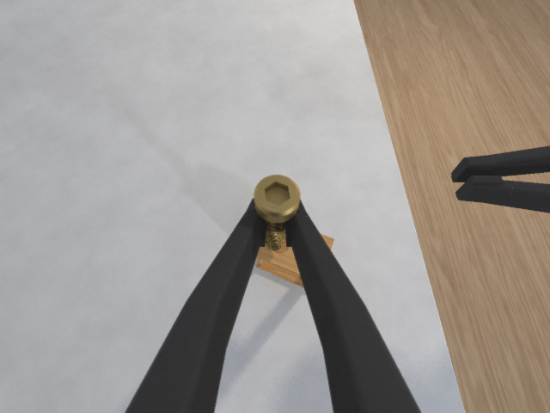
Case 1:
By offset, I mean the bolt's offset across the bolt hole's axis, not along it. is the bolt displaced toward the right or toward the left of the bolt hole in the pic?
toward the left
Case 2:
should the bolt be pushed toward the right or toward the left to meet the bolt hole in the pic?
toward the right
